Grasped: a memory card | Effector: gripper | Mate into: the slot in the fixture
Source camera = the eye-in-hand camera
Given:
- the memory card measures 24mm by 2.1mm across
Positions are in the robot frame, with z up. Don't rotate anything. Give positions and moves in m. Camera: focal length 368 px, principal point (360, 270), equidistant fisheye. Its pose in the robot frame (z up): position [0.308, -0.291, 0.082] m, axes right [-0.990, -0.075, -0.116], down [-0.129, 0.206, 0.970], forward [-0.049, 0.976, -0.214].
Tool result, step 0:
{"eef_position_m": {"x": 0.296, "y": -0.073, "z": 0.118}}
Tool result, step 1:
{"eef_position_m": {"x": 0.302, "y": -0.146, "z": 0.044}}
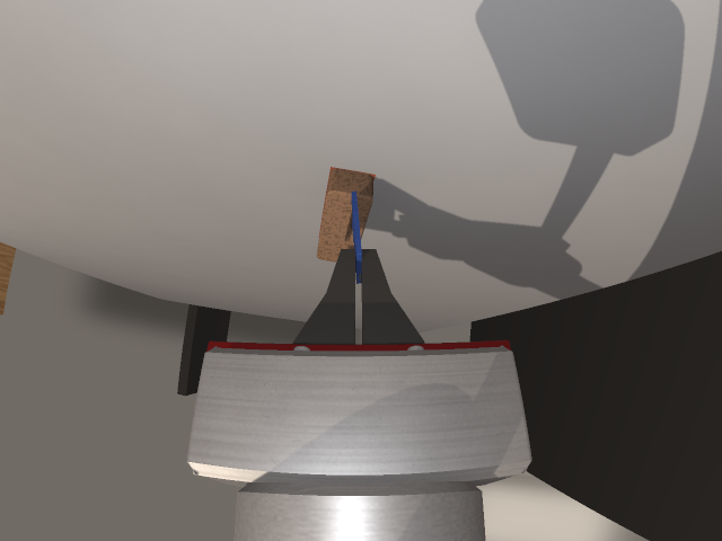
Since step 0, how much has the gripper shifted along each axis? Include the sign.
{"x": 0.006, "y": -0.073, "z": -0.074}

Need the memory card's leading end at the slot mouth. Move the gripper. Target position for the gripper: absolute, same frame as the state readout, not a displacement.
{"x": 0.302, "y": -0.132, "z": 0.047}
